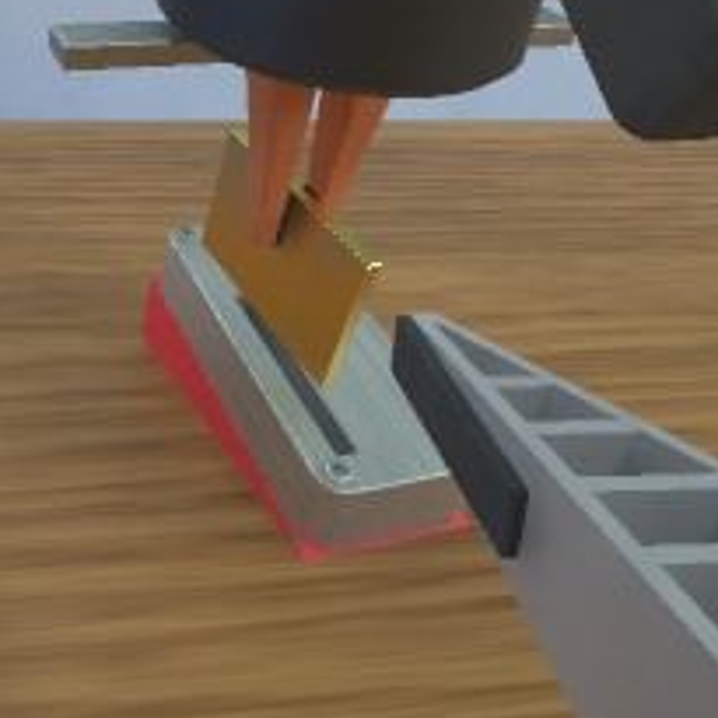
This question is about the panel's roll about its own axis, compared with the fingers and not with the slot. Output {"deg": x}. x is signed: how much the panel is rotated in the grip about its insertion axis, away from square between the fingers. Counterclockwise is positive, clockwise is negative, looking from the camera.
{"deg": 8}
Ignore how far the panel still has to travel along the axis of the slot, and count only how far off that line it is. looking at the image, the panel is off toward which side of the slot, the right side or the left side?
the left side
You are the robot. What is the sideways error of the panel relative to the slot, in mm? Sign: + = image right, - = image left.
-11.3 mm
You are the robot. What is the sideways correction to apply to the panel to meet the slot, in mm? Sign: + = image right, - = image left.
+11.3 mm
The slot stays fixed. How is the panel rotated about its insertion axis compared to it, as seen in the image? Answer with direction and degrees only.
counterclockwise 9 degrees
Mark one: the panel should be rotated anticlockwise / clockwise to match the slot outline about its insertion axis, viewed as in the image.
clockwise
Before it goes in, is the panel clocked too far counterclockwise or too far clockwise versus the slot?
counterclockwise
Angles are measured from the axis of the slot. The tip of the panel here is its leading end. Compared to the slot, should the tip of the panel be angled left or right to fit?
Right.
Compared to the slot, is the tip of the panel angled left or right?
Left.
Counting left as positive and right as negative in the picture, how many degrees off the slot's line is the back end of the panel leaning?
-3°
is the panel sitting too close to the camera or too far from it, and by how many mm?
too far from the camera, 8.0 mm
